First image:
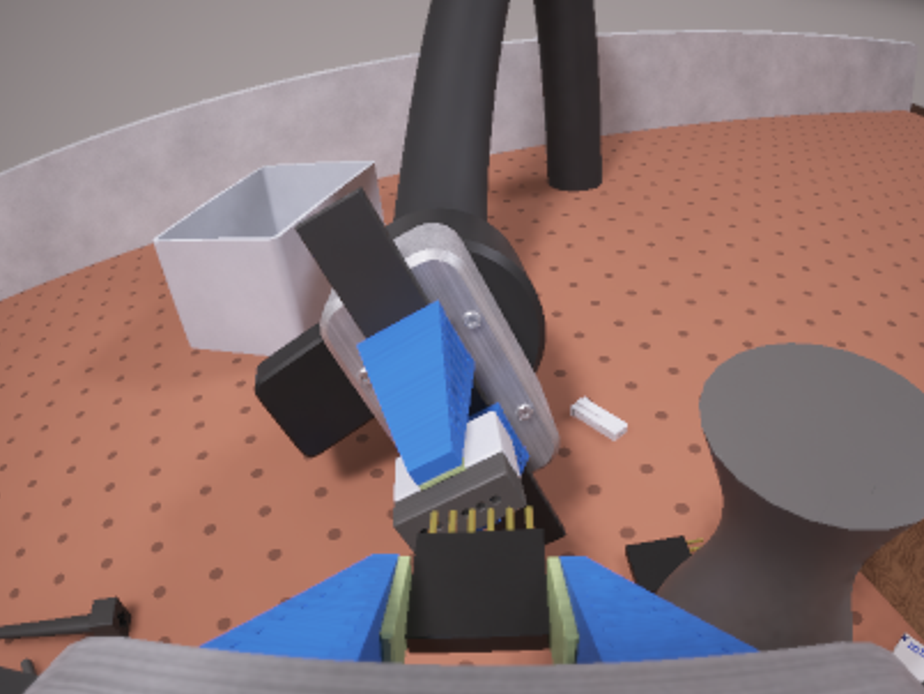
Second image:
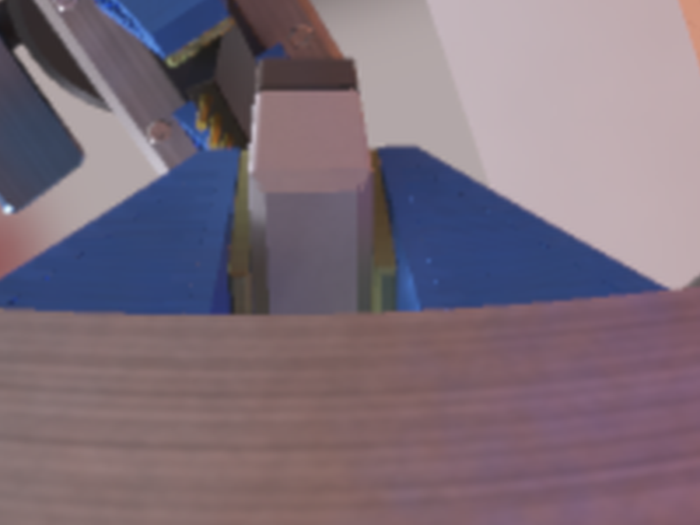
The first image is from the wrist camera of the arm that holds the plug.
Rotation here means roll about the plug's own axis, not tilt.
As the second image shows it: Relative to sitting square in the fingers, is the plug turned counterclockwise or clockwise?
clockwise
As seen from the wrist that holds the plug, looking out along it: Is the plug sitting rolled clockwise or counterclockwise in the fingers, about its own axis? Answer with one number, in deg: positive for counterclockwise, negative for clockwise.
5.4
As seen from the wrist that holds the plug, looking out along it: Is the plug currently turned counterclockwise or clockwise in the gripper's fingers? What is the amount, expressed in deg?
counterclockwise, 5.4°
